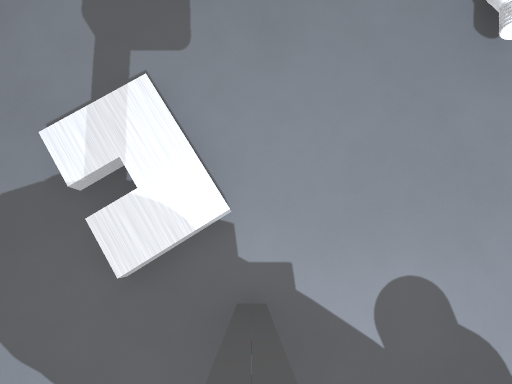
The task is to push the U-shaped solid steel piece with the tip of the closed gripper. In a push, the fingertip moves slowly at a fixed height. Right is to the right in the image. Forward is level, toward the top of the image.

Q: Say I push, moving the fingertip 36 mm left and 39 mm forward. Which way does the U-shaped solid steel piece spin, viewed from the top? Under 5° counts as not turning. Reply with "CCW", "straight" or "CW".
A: straight
